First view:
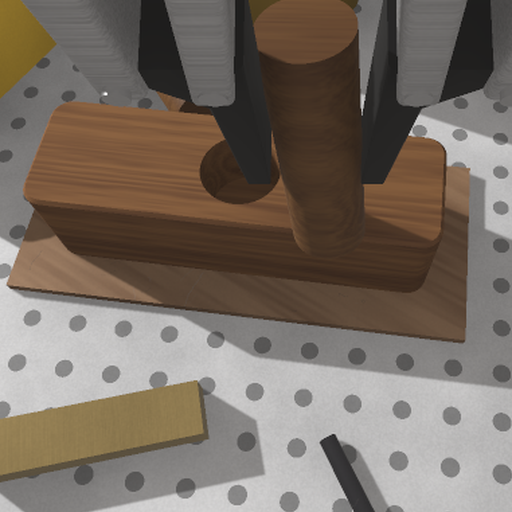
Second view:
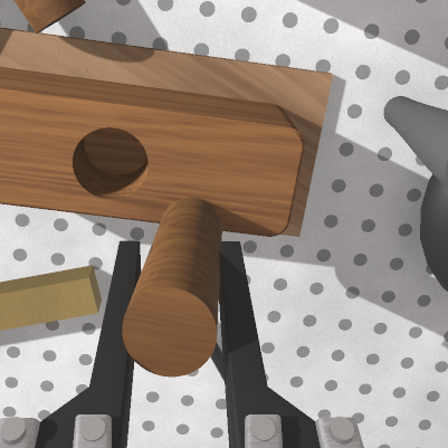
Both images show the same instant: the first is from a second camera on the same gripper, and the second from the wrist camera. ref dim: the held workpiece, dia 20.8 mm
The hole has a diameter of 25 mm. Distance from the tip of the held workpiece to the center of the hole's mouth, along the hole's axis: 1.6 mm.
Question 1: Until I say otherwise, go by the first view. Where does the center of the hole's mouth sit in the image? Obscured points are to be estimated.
(240, 169)
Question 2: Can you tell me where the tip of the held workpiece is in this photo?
(329, 228)
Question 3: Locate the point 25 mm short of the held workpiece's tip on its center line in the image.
(322, 171)
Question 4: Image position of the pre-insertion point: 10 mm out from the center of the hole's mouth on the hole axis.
(236, 149)
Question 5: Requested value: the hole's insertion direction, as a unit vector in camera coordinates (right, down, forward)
[0.00, 0.42, 0.91]
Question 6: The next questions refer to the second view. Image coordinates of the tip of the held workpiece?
(191, 227)
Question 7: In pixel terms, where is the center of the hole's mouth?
(110, 163)
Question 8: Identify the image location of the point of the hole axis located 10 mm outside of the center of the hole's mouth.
(106, 174)
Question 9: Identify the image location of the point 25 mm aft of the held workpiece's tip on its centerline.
(185, 256)
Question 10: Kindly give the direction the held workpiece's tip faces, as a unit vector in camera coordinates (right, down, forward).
[0.07, -0.14, 0.99]
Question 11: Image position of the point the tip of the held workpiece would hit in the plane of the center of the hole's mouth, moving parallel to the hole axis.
(191, 224)
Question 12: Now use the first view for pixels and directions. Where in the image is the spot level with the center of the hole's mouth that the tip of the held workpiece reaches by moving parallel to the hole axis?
(329, 231)
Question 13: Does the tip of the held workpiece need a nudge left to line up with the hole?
yes
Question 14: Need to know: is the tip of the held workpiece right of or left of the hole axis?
right
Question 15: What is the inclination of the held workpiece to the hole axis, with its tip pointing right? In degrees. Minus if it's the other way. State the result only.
5
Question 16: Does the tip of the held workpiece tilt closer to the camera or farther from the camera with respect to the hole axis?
closer
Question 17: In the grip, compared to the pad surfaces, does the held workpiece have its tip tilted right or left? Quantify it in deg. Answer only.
5° right
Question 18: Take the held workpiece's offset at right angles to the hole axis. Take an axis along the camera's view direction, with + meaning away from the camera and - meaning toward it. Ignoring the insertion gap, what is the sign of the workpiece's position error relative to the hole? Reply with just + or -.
-
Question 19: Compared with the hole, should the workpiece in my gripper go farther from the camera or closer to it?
It should go farther from the camera.
